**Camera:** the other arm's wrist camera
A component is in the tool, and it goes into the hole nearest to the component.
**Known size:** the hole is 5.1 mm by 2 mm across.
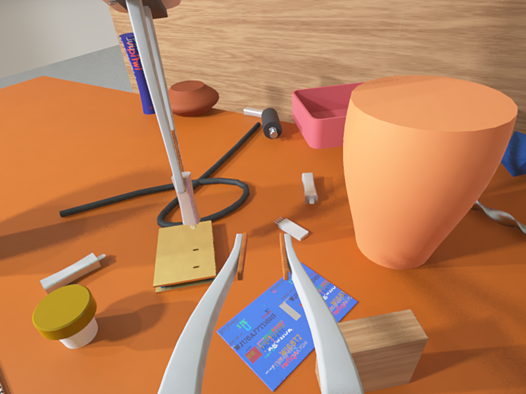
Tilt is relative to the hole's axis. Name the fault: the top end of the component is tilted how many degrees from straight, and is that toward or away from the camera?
5.7 degrees away from the camera
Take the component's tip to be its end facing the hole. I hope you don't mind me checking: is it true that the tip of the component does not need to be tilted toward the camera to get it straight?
Yes
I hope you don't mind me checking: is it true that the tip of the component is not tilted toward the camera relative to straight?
No
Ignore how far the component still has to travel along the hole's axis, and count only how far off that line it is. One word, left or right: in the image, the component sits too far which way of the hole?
right
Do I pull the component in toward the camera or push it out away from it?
Pull it in toward the camera, 1.9 mm.
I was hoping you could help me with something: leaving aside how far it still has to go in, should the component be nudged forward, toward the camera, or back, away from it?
forward
